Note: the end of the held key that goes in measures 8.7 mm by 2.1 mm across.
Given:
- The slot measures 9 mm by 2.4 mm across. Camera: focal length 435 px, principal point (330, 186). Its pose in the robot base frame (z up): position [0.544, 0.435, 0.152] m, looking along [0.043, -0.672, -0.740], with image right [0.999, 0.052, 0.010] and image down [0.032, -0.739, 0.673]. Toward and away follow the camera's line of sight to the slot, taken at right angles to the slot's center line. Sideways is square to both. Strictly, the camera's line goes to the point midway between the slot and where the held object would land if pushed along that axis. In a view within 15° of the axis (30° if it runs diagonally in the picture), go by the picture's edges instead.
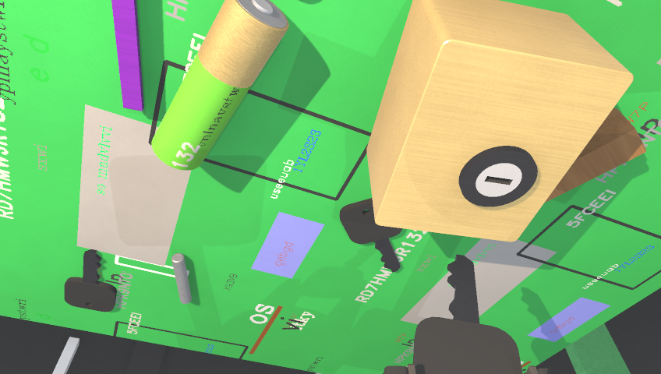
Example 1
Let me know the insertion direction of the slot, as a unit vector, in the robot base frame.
[0.00, 0.00, -1.00]
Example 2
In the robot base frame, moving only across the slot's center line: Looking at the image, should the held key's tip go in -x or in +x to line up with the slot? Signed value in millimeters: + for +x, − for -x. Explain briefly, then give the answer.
Move right ≈ 20.3 mm, along [0.88, 0.48, 0.00]
Move away from the camera ≈ -19.5 mm, along [0.48, -0.88, 0.00]
x: 20.3 × 0.88 + -19.5 × 0.48 = 8.5 mm
=> +8.5
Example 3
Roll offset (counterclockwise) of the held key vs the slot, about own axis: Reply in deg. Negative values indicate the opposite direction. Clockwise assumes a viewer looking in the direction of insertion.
+11
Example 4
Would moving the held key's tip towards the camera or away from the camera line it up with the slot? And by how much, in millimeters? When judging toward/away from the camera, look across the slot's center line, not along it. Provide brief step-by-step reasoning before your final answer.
Leading end at (459, 257), slot at (498, 180)
Gap along the axis ≈ 10.5 mm
Pushed straight in, it lands at (452, 234)
Its miss has a component of 37.8 px away from the camera
Scale that way ≈ 1.94 px/mm
Offset = 37.8 / 1.94 = 19.5 mm
=> towards, 19.5 mm
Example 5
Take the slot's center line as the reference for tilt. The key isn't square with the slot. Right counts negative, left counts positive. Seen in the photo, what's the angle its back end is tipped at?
7°
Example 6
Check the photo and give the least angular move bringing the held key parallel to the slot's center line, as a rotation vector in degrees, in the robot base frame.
[9, 13, 0]
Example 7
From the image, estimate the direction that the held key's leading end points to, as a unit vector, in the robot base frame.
[0.22, -0.15, -0.96]
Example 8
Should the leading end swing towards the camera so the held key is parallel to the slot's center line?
yes
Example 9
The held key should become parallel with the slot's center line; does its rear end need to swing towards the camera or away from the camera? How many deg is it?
away, 14 deg
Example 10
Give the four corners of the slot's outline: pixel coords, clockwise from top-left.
(487, 175), (513, 179), (509, 184), (484, 181)
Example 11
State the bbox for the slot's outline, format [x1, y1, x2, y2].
[484, 175, 513, 184]
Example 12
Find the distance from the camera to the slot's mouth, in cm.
15.3 cm
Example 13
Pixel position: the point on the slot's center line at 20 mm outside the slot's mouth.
(518, 225)
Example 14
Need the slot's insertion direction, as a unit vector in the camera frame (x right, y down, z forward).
[-0.01, -0.67, 0.74]
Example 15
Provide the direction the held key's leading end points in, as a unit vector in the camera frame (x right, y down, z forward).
[0.20, -0.53, 0.82]
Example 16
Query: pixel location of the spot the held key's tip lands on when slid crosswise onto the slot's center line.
(508, 203)
